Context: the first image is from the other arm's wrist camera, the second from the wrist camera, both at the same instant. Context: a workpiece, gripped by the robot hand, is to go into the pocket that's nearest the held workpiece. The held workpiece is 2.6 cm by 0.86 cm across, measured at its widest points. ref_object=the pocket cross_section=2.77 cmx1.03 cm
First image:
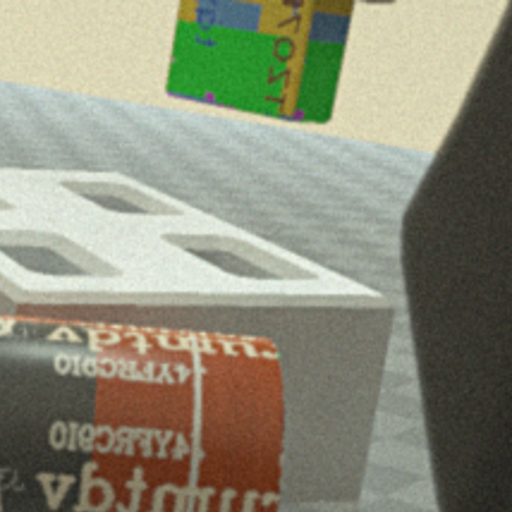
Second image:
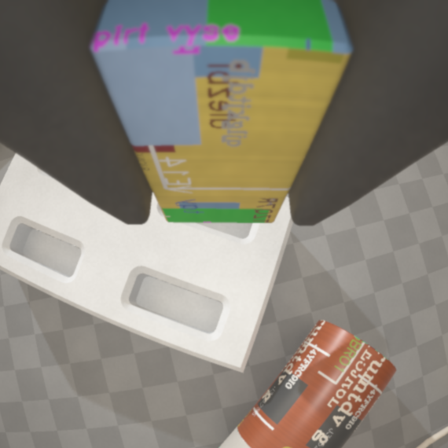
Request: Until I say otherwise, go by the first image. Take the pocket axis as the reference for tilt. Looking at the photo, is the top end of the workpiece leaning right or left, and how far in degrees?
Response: Right, 2°

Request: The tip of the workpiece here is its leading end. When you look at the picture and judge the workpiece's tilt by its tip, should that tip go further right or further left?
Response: The tip should go further right.

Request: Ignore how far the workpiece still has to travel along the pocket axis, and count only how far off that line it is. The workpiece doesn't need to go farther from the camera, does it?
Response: Yes, it does.

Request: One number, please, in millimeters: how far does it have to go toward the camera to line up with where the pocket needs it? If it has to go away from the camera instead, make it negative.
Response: -6.7 mm

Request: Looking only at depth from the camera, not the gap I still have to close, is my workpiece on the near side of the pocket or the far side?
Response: It's on the near side.

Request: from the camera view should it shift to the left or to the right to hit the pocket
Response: to the right

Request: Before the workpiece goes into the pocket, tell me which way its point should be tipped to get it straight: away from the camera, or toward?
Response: Away

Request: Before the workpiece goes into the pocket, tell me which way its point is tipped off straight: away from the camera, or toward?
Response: Toward

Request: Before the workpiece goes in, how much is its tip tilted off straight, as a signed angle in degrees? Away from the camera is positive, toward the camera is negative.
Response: -2°
